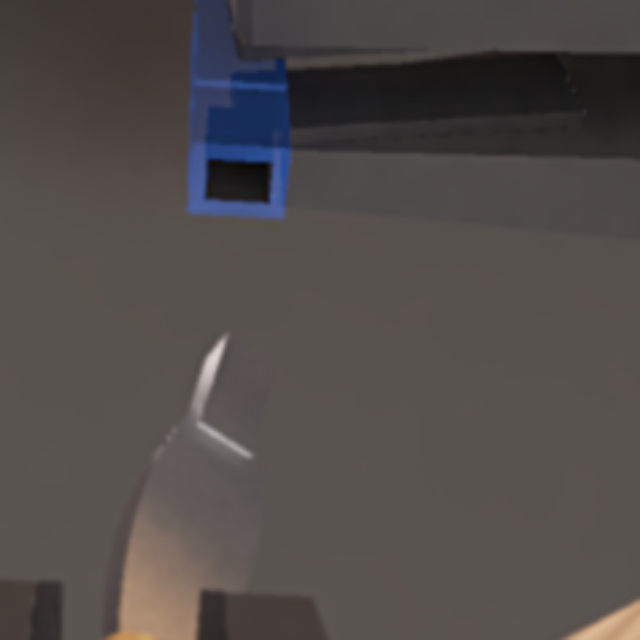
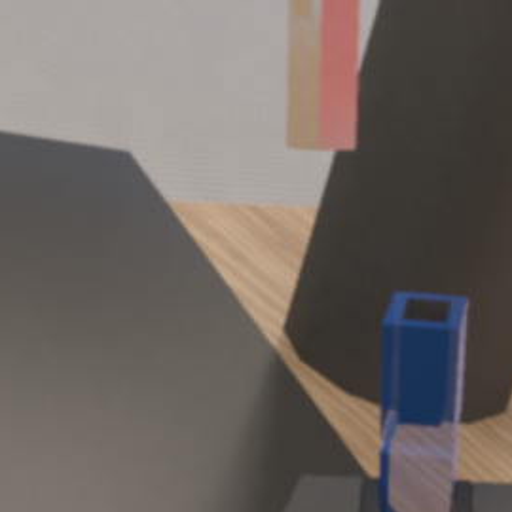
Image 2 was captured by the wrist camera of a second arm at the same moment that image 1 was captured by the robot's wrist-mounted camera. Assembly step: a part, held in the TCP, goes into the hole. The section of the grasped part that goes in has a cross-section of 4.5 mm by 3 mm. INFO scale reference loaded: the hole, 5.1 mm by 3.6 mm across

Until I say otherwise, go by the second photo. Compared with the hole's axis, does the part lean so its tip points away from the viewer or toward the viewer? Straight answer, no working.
toward

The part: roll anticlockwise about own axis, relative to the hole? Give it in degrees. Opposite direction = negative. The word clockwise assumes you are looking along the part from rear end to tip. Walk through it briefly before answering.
Across its tip, its midline runs from (305,147) to (336,150)
Matched to the hole, that would run from (301,147) to (340,149)
So it's rolled about 28° clockwise
So: -28

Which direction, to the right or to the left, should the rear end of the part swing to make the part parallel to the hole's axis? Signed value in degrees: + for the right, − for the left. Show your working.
Tip at (321,148)
10 mm back along its center line: (324,6)
If it were straight, that would be at (321,7)
The difference has a component of 2.0 px to the right
At about 13.94 px/mm, that's 2.0 / 13.94 = 0.1 mm
Its rear end leans asin(0.1 / 10) = 1° that way, so its tip points to the left
So: -1
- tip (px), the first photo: (242,360)
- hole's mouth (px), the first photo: (238,181)
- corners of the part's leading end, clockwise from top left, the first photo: (228,331), (277,363), (256,388), (207,357)
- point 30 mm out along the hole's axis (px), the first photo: (242,399)
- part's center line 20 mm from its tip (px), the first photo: (193,519)
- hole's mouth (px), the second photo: (426,310)
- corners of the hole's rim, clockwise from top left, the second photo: (407,297), (451,301), (446,323), (400,319)
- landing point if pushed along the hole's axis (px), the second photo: (320,305)
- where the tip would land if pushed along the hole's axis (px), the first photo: (241,275)

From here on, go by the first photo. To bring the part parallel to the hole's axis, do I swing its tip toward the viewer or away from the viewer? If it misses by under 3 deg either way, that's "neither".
neither
